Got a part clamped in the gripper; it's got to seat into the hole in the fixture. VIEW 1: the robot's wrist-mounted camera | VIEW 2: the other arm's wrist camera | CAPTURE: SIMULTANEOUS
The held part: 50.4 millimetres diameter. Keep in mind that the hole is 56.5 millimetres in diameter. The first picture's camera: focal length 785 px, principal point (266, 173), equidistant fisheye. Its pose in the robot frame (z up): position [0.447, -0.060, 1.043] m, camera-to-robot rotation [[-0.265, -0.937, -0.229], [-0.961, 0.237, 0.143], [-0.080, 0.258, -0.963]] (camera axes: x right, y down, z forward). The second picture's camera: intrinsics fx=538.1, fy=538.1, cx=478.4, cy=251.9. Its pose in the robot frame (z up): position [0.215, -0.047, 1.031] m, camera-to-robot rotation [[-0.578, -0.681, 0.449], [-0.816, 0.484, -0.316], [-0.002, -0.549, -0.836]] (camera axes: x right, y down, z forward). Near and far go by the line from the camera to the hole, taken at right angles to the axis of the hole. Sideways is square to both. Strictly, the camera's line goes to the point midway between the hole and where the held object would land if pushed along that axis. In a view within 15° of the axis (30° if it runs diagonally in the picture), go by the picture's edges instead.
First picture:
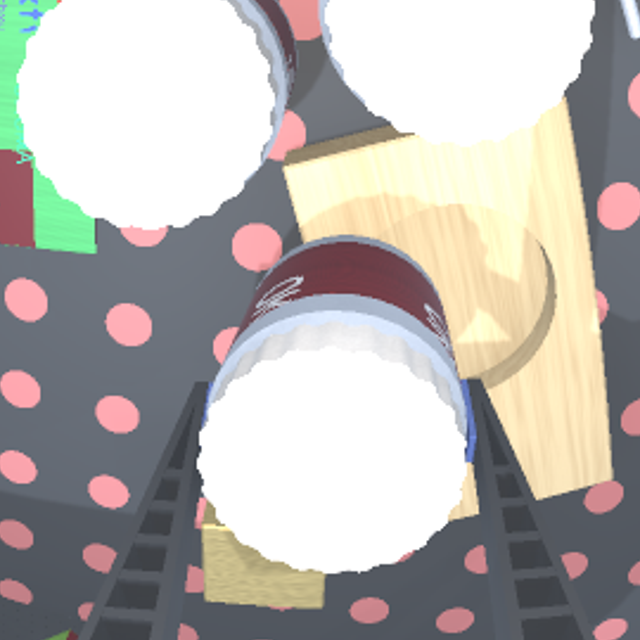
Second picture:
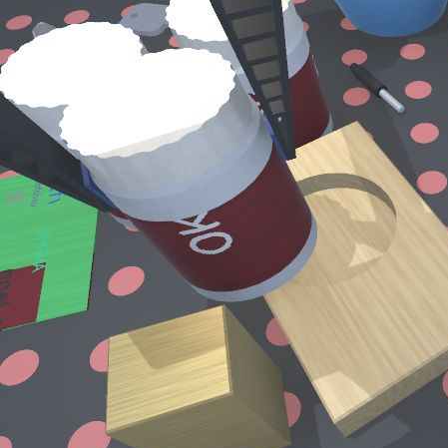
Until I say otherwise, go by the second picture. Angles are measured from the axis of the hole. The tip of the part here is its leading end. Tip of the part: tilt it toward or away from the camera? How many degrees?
Away, 5°

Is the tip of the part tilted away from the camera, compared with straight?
No

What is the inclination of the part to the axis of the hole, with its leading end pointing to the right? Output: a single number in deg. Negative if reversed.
2

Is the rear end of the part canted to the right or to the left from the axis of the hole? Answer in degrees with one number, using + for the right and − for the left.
-2
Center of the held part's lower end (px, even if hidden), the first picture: (346, 327)
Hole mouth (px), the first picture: (452, 306)
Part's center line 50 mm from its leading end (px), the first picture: (337, 418)
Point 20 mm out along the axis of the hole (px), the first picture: (464, 341)
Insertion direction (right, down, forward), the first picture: [0.08, -0.26, 0.96]
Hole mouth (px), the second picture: (326, 225)
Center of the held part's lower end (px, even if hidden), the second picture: (253, 248)
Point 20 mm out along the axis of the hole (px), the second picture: (313, 193)
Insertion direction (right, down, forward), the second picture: [0.00, 0.55, 0.84]
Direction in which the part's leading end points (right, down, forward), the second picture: [0.08, 0.59, 0.80]
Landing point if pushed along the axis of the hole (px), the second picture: (257, 253)
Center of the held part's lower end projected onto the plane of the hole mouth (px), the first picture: (346, 320)

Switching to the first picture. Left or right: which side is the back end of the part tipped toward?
Left

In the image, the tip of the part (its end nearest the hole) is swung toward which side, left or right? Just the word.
right
